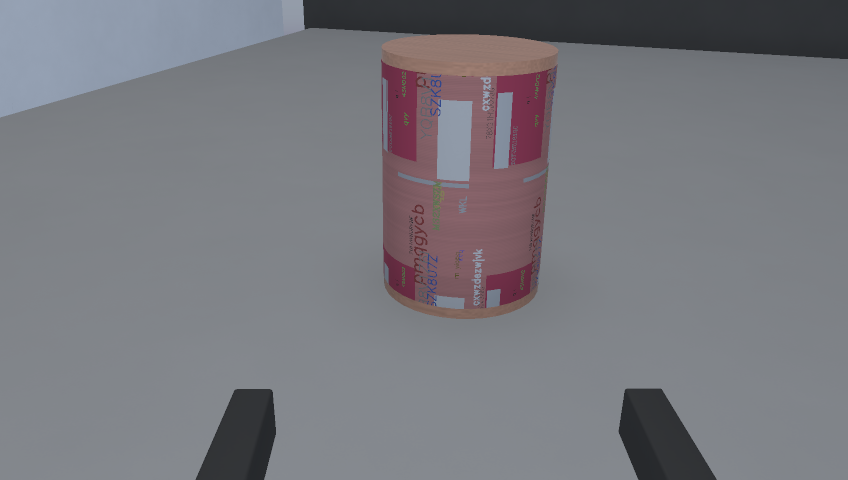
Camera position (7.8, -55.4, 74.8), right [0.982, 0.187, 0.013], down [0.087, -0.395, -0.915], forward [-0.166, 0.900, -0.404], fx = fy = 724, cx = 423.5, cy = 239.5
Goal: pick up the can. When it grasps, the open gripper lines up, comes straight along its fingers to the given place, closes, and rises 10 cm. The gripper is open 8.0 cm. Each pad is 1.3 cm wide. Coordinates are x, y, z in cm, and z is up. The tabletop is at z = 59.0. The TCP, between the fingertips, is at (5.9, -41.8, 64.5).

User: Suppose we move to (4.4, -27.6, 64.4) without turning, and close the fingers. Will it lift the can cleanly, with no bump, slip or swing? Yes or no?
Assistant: No

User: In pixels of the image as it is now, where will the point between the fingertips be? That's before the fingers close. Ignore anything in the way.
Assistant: (465, 198)

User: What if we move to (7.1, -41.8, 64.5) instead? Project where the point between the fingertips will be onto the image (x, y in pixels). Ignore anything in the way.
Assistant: (499, 418)

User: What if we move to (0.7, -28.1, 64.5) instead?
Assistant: (375, 193)

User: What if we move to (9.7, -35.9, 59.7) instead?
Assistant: (587, 438)
